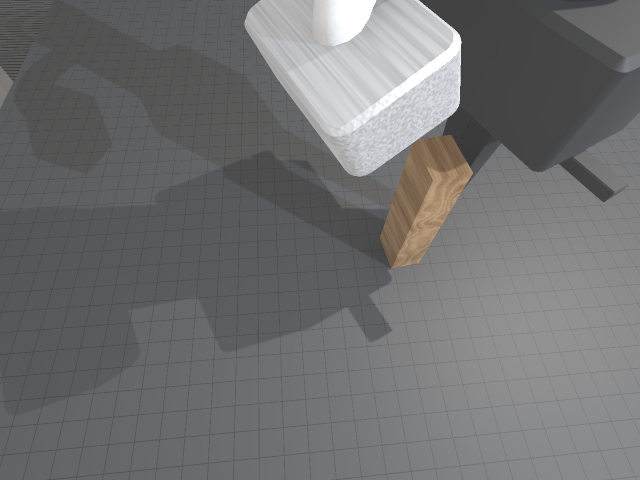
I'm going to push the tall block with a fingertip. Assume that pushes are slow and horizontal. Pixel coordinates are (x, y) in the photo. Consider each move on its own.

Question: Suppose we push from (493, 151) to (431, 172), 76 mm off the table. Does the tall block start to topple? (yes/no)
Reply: yes

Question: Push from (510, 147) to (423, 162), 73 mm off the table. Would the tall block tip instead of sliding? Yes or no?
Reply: Yes
